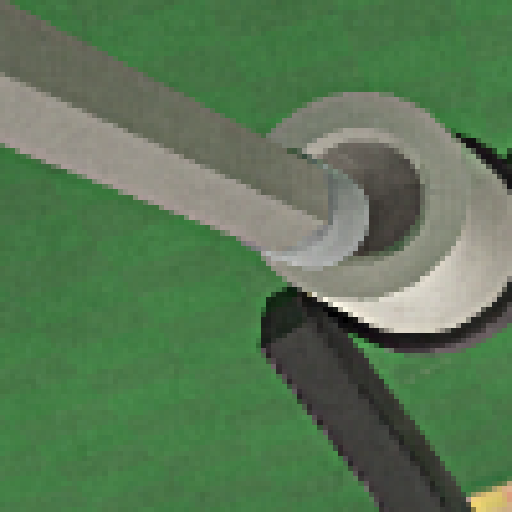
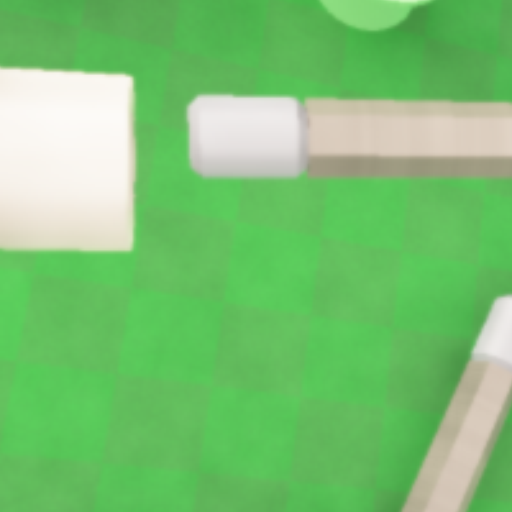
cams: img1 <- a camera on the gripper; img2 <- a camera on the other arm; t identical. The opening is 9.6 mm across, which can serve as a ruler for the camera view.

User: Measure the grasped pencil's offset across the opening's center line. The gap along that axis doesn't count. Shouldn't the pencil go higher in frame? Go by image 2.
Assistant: No
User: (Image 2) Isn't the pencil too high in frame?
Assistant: Yes
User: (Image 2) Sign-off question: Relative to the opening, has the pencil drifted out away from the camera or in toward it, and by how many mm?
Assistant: In toward the camera, 1 mm
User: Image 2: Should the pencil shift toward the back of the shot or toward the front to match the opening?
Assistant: Toward the back
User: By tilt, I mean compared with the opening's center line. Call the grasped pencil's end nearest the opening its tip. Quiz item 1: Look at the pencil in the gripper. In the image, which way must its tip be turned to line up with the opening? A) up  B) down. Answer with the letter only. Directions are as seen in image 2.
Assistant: A
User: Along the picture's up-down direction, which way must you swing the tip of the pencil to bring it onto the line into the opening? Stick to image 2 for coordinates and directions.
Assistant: Upward
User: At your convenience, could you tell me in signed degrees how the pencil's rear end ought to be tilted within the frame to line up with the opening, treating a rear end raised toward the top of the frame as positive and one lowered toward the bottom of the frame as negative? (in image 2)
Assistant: -2°
